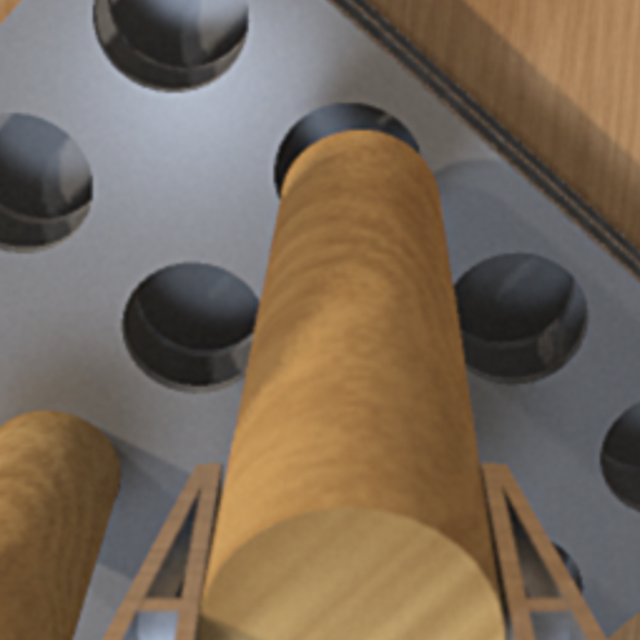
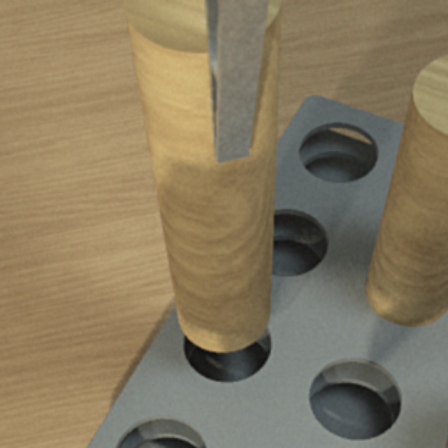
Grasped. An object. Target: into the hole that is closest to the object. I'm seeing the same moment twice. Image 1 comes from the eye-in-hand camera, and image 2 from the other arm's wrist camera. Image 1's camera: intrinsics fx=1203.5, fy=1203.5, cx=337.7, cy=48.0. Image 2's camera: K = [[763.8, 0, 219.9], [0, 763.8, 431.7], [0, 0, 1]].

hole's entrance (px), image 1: [348, 174]
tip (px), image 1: [360, 206]
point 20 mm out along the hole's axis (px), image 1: [348, 213]
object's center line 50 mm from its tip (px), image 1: [357, 332]
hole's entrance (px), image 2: [227, 343]
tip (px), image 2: [224, 311]
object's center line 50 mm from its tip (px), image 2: [217, 212]
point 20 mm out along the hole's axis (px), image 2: [226, 311]
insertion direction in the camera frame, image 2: [0.03, 0.41, 0.91]
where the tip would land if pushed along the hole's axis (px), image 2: [225, 338]
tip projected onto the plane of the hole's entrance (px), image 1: [359, 173]

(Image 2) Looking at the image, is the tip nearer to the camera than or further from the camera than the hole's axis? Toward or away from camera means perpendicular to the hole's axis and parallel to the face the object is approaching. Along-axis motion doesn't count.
further

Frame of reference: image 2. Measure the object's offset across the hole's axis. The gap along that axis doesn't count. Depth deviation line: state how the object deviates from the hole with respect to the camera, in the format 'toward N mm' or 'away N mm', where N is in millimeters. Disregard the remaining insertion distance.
away 2.1 mm

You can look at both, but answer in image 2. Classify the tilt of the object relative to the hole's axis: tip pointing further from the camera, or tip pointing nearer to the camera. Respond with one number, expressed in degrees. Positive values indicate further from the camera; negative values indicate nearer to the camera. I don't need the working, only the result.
1

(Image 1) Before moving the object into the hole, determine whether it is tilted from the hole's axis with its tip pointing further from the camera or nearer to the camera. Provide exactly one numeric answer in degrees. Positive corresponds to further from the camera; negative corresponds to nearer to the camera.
1
